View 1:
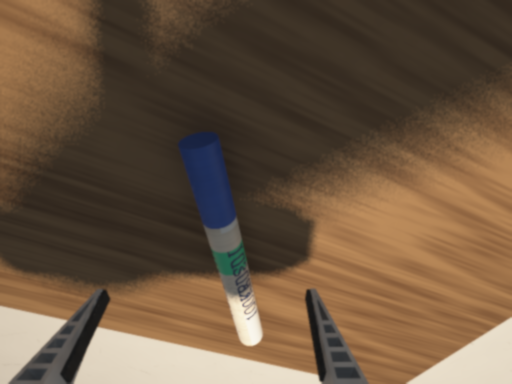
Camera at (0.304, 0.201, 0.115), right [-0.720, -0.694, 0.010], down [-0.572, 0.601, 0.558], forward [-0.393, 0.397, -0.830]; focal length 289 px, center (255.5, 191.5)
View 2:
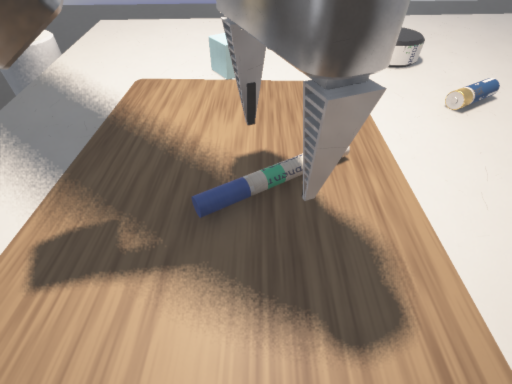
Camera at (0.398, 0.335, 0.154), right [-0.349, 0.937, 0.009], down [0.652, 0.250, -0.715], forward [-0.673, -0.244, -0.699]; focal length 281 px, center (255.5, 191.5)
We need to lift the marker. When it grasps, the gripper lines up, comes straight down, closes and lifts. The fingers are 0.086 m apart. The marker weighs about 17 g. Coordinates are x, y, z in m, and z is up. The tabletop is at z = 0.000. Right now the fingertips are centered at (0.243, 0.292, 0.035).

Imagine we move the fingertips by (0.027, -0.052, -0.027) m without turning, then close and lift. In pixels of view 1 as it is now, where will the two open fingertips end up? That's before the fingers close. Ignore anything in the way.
(138, 148) and (348, 149)

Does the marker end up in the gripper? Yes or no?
Yes
